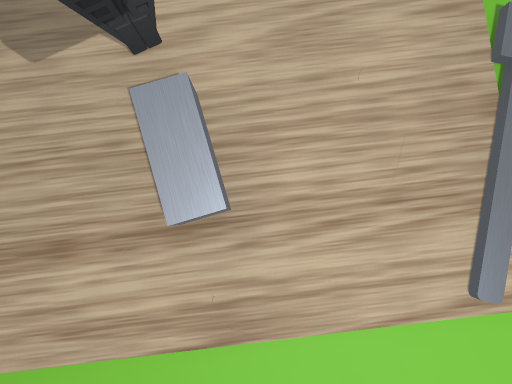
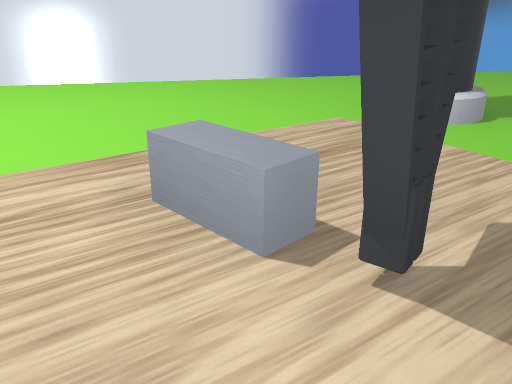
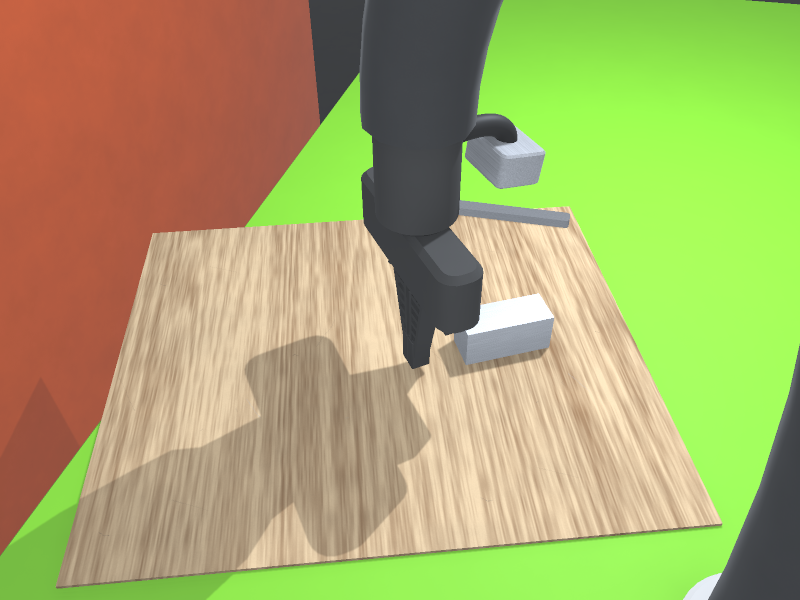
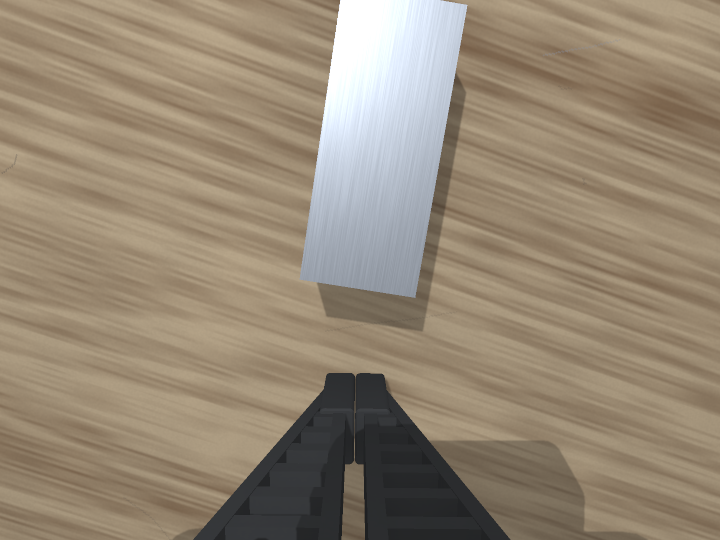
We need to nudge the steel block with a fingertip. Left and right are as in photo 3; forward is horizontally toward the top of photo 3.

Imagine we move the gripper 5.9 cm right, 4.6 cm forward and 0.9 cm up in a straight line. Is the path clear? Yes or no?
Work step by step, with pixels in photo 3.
Path of the gripper's tip: (416, 359) to (488, 309)
Height above the table: 0.8 cm to 1.7 cm
After 3.3 cm, a finger hits the steel block at (461, 321).
Answer: No
